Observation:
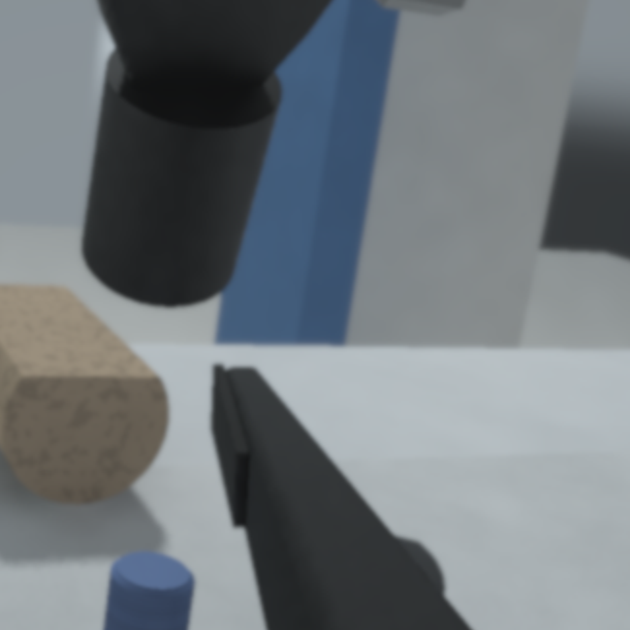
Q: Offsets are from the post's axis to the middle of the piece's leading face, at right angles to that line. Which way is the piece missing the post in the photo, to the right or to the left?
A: It's missing it to the left.

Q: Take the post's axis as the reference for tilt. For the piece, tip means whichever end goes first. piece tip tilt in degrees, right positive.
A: -4

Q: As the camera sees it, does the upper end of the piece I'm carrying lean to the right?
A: Yes

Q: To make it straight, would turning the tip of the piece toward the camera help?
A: Yes

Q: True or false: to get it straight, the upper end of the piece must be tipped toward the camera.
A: False

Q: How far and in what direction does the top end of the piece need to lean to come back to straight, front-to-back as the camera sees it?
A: 29° away from the camera

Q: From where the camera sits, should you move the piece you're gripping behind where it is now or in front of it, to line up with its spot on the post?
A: Behind
